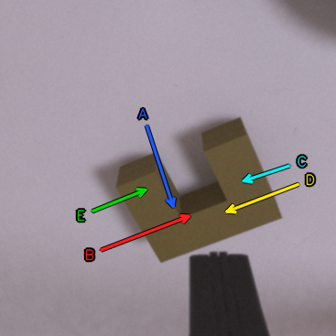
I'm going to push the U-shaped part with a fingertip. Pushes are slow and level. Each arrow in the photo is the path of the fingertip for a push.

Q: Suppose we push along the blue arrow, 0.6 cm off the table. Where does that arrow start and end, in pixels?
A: From [146, 126] to [173, 206]

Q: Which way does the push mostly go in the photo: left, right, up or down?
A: down

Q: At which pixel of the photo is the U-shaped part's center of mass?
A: [201, 196]

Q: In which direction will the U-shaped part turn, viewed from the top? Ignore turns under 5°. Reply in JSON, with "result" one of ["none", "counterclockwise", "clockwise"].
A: {"result": "counterclockwise"}
